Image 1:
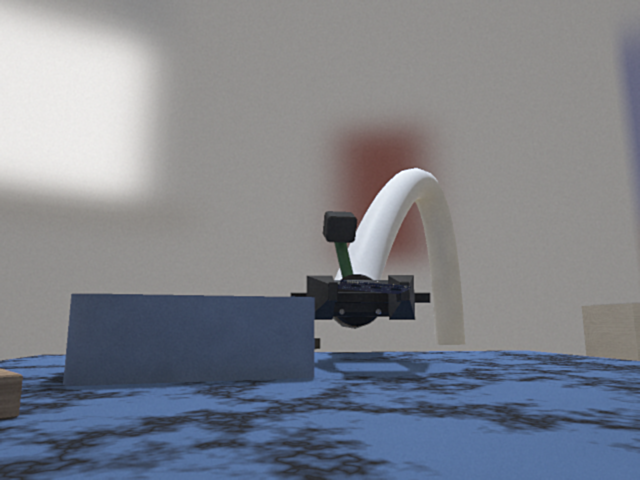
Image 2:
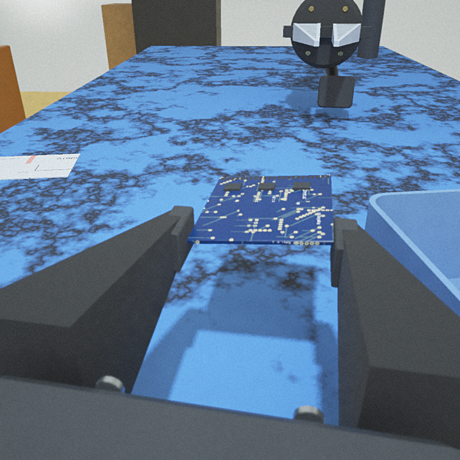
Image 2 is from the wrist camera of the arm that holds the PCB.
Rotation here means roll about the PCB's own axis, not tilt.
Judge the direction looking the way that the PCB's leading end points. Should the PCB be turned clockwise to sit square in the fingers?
Yes
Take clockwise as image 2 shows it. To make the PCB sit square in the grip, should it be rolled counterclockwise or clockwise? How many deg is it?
Clockwise, 5 degrees
